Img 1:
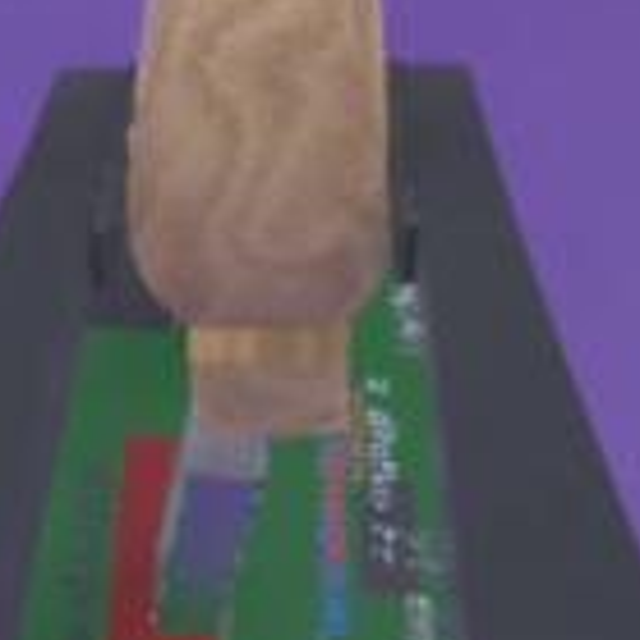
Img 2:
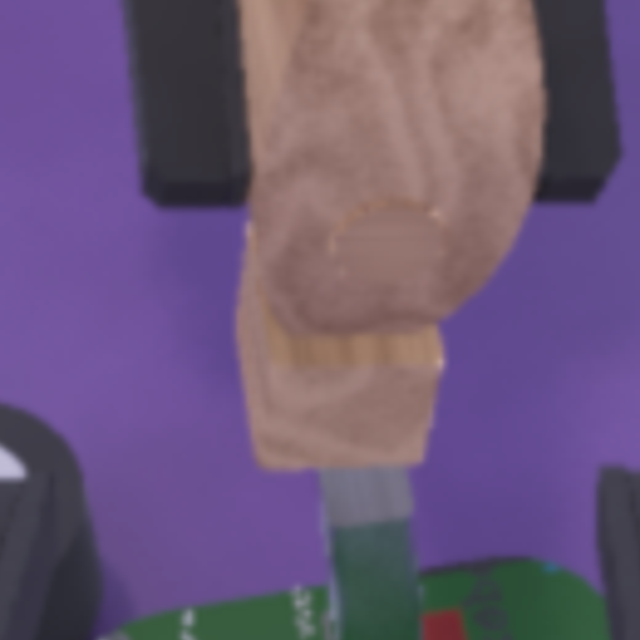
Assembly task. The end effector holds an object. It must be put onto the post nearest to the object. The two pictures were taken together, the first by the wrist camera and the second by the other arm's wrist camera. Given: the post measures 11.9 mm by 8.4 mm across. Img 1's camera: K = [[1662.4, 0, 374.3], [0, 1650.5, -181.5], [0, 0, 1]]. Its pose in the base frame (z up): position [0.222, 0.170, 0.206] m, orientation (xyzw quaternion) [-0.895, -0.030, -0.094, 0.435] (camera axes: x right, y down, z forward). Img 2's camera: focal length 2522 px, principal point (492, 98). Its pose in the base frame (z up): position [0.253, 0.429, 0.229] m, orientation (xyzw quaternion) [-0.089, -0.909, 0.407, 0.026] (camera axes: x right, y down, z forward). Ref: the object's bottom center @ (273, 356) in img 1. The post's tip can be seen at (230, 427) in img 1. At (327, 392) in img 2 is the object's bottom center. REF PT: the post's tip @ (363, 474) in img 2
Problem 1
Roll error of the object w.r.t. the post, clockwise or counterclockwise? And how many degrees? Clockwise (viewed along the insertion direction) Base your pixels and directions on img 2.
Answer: 0 degrees
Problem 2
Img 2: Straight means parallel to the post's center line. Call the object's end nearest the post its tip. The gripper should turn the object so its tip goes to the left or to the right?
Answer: So the tip goes to the right.
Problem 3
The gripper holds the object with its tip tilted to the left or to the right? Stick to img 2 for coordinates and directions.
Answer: The tip is tilted to the left.
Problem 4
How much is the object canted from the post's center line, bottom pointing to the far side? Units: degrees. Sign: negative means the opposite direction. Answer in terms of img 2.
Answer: -1
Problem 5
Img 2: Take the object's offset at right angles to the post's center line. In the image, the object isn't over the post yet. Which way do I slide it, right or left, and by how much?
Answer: Right, 2.6 mm
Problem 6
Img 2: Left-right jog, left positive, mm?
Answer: -2.6 mm
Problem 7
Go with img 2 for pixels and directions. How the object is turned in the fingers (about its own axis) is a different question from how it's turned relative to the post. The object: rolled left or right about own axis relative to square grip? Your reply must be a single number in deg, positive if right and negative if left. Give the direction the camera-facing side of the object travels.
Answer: 0
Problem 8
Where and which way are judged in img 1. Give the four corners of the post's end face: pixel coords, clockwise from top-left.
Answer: (195, 376), (269, 383), (266, 481), (189, 475)
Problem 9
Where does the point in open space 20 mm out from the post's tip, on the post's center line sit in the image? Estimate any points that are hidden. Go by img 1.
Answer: (258, 321)
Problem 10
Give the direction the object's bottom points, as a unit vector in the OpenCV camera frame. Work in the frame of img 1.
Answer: [-0.01, 0.78, 0.62]
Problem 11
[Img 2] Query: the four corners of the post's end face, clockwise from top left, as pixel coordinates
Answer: (312, 434), (396, 421), (416, 515), (328, 529)
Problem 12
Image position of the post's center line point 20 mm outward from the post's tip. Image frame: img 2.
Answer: (350, 332)
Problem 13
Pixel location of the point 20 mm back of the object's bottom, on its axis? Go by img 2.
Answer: (353, 235)
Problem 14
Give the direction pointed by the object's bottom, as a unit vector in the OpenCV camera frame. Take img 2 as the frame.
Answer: [-0.15, 0.76, 0.63]
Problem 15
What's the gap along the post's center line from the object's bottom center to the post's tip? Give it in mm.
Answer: 13.2 mm
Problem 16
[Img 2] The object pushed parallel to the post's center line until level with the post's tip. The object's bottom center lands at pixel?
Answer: (336, 483)
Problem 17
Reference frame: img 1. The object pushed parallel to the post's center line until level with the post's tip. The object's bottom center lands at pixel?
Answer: (254, 424)
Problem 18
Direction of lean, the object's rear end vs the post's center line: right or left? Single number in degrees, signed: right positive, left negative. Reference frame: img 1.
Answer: -10
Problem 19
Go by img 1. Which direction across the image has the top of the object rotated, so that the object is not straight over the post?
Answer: Left
